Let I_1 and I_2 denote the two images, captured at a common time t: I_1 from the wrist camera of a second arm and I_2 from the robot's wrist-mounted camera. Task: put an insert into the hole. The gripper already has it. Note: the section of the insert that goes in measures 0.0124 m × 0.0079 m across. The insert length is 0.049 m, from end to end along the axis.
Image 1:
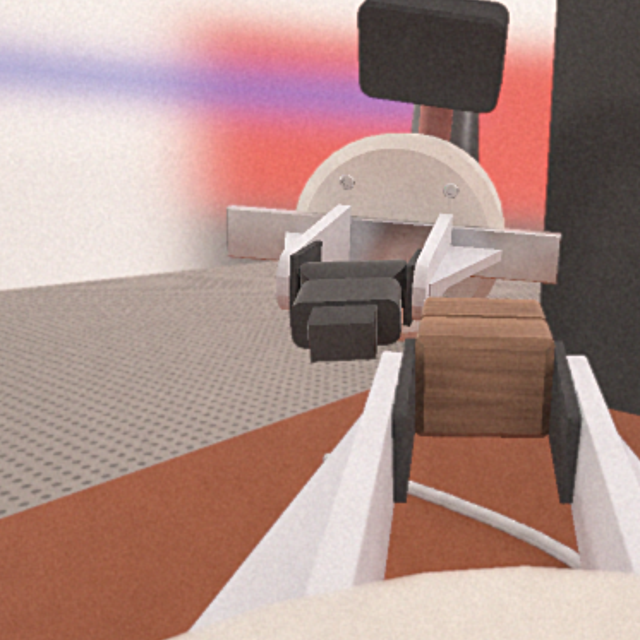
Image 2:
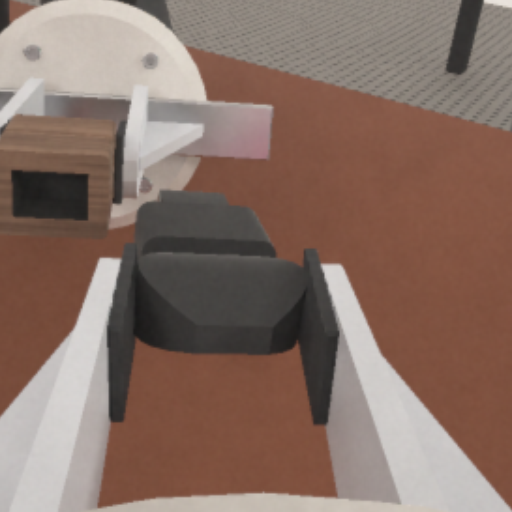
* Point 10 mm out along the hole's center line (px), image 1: (480, 326)
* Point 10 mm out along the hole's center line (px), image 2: (42, 217)
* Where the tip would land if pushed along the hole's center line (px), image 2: (189, 207)
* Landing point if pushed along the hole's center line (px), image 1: (341, 344)
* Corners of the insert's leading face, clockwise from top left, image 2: (160, 189), (221, 193), (216, 229), (157, 226)
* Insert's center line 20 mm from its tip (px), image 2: (203, 252)
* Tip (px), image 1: (342, 342)
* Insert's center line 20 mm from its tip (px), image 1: (349, 308)
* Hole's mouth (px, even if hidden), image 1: (481, 342)
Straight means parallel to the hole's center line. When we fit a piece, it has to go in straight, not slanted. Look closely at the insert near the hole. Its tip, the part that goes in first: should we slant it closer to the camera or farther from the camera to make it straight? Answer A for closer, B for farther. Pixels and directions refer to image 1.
A
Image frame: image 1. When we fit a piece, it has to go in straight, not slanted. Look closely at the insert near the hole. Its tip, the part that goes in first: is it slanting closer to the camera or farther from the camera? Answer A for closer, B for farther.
B
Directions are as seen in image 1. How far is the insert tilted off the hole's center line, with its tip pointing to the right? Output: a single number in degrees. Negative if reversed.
6
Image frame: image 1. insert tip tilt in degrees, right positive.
6
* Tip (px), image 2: (189, 209)
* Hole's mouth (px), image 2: (50, 195)
